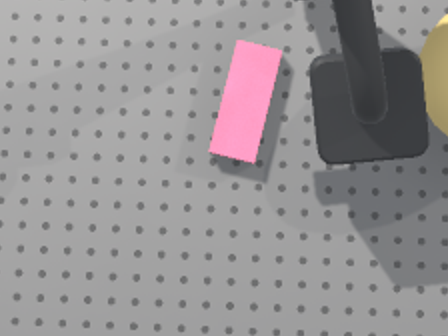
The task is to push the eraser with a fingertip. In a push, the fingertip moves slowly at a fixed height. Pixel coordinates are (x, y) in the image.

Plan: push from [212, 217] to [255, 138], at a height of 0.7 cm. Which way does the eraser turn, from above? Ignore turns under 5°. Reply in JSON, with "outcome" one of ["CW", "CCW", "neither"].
{"outcome": "CCW"}
